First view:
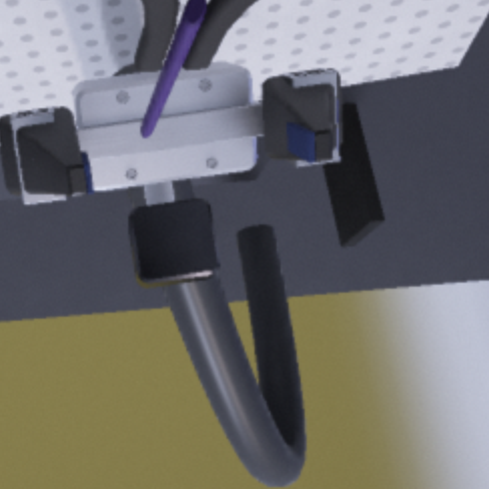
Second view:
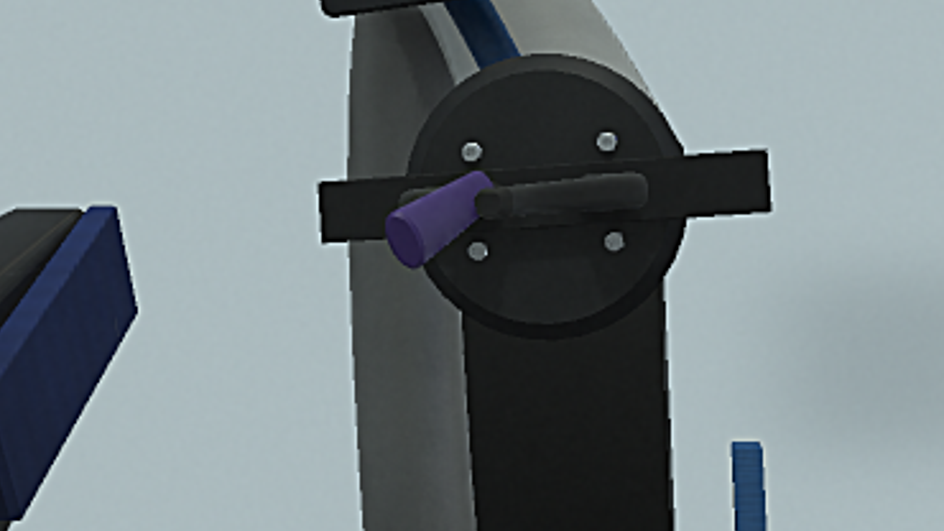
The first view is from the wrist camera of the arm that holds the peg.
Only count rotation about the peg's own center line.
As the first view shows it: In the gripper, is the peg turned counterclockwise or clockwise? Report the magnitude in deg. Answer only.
Clockwise, 21°
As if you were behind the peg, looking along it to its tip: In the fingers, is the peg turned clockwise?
Yes
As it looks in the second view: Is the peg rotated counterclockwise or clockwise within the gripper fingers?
Counterclockwise
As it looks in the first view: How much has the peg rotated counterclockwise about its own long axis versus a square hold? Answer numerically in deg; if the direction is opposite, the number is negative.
-21
